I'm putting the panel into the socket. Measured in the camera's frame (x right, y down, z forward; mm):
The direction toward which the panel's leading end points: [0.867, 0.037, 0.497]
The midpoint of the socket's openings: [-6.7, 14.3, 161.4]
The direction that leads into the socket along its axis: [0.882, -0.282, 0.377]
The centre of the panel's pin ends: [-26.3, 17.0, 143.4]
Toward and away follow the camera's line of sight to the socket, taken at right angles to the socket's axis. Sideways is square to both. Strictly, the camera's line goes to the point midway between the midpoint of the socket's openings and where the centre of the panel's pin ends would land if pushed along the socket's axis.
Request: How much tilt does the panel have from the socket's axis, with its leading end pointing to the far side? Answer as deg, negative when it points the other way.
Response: 10
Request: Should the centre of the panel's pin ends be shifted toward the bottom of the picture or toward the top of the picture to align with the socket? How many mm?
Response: down, 3 mm
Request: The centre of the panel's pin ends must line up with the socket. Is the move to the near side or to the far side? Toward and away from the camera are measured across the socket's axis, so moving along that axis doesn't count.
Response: far side
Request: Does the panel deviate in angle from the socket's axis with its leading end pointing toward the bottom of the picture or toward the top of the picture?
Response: down
